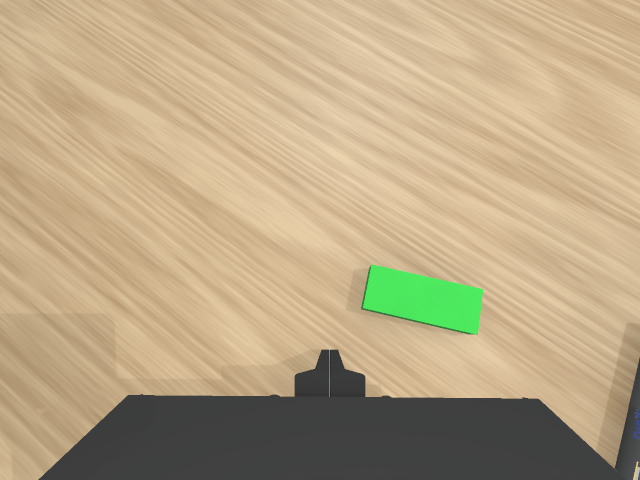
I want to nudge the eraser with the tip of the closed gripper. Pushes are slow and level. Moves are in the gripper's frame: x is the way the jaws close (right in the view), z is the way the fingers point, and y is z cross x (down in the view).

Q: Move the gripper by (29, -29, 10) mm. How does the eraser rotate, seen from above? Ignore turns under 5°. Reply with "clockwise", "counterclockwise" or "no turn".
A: clockwise
